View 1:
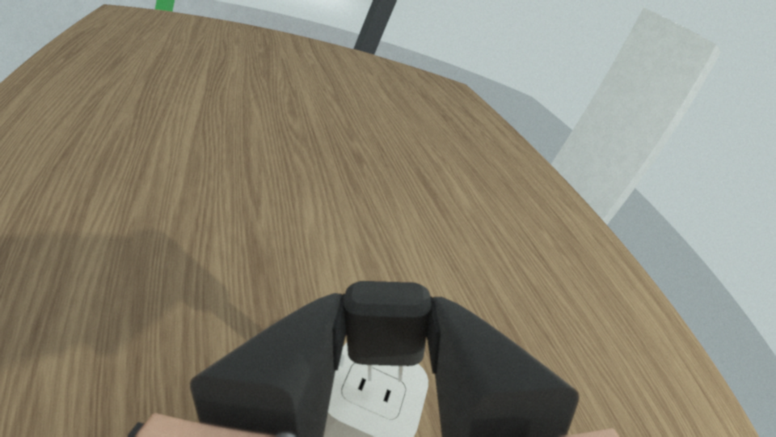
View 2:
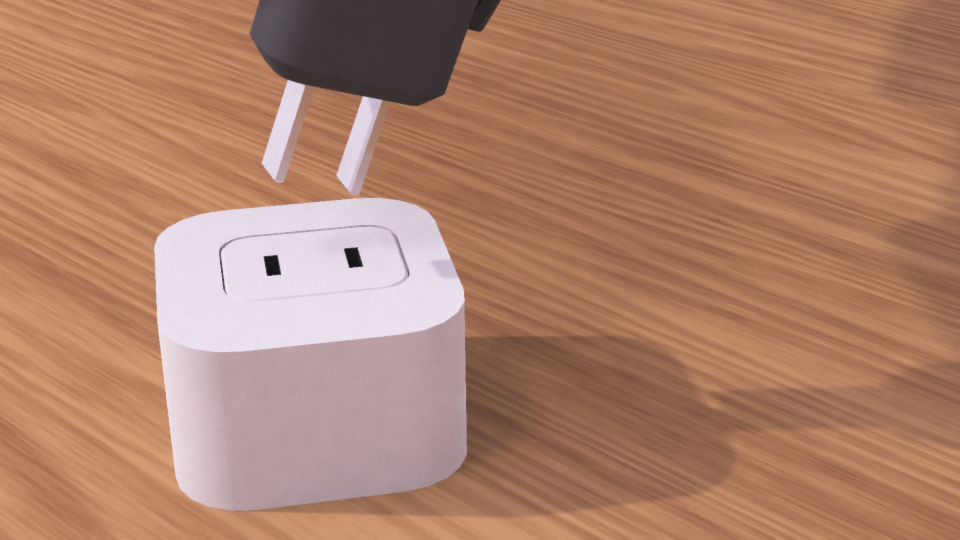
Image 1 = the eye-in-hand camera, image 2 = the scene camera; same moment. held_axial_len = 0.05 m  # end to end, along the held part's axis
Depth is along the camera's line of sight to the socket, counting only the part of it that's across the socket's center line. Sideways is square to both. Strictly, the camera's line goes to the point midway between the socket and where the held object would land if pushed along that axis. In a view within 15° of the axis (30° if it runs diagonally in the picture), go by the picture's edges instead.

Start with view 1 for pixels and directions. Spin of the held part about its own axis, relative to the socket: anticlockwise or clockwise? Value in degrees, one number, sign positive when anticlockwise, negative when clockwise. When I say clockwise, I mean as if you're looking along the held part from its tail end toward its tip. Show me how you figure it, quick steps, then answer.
Across its tip, its midline runs from (368, 375) to (401, 376)
Matched to the socket, that would run from (369, 372) to (401, 379)
So it's rolled about 14° anticlockwise
Final answer: 14
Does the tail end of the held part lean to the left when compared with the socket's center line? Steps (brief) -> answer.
Tip at (385, 376)
30 mm back along its center line: (386, 330)
If it were straight, that would be at (414, 338)
The difference has a component of 26.6 px to the left
At about 2.66 px/mm, that's 26.6 / 2.66 = 10.0 mm
Its tail end leans asin(10.0 / 30) = 19° that way, so its tip points to the right
Final answer: yes
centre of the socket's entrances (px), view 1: (374, 390)
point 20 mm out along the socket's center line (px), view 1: (391, 369)
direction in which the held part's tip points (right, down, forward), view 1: [-0.02, 0.84, 0.54]
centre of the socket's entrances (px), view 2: (313, 261)
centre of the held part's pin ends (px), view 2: (310, 180)
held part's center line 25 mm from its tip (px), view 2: (360, 28)
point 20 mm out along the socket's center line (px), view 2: (305, 142)
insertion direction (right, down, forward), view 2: [0.01, 0.89, 0.46]
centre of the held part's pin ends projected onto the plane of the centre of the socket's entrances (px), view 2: (315, 260)
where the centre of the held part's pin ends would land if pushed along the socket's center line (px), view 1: (373, 390)
